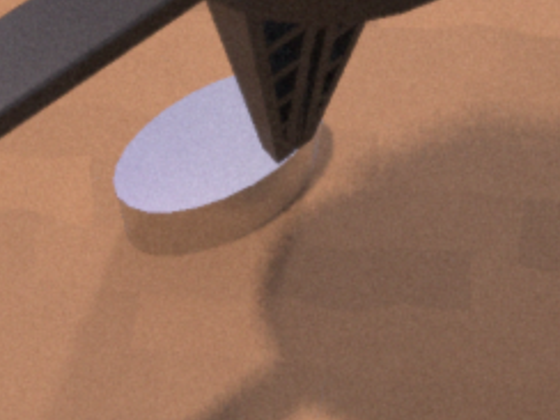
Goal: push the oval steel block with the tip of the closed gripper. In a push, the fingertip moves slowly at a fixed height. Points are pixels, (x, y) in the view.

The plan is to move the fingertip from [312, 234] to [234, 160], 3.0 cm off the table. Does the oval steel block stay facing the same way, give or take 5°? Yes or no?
Yes
